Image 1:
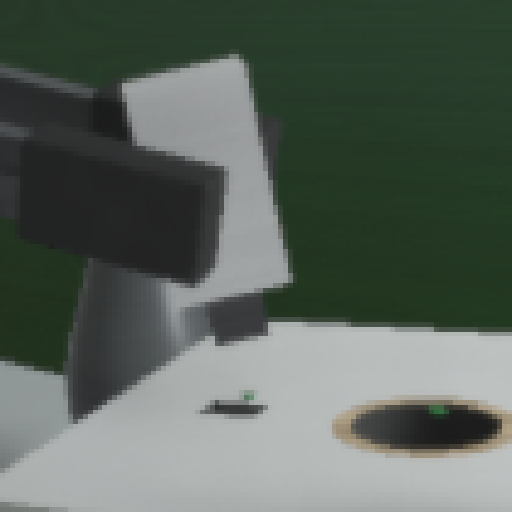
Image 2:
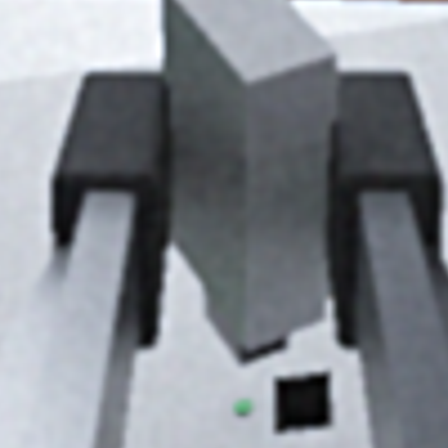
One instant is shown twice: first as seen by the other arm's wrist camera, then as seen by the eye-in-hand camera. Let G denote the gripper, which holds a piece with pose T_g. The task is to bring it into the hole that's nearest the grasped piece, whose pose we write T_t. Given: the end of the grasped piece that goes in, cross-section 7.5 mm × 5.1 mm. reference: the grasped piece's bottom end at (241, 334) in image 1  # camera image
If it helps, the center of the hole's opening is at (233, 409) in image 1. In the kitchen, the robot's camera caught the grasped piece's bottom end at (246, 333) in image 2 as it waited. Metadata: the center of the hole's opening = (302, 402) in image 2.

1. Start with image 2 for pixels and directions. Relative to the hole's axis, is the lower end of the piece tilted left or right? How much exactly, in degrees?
left, 9 deg
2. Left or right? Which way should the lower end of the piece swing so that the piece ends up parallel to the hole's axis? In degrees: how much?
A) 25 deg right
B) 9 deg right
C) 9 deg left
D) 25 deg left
B
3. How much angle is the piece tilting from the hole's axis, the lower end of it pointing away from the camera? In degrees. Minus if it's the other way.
+8
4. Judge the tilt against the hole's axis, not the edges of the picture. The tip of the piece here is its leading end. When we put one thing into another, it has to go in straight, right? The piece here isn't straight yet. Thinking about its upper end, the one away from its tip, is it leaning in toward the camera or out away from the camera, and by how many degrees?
In toward the camera, 8 degrees.
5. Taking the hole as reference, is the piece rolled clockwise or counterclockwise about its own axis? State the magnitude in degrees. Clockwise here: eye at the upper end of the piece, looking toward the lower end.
counterclockwise, 28 deg
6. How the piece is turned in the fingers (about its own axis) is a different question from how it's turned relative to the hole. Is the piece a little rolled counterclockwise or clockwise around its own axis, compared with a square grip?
counterclockwise
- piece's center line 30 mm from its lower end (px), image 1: (192, 124)
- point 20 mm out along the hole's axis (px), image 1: (226, 264)
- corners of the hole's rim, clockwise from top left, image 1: (197, 413), (214, 400), (269, 405), (254, 418)
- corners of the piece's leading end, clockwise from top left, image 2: (203, 316), (251, 299), (289, 350), (240, 369)
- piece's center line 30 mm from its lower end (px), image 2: (245, 78)
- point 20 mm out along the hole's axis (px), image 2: (268, 239)
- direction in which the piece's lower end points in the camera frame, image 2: [-0.01, 0.81, 0.58]
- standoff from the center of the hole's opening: 9.4 mm
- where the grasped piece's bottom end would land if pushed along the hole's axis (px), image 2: (263, 406)
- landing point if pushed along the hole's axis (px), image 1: (244, 400)
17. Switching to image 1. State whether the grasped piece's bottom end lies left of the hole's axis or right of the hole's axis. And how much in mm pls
right, 1.5 mm
